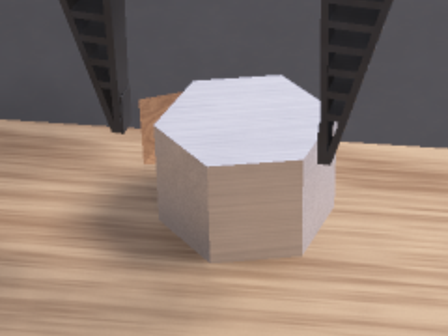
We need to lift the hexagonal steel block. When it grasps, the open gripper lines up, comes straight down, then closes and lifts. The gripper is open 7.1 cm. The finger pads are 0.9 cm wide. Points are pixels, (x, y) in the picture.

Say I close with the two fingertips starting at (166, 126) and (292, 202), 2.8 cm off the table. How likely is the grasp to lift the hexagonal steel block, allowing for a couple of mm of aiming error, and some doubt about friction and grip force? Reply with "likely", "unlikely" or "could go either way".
could go either way
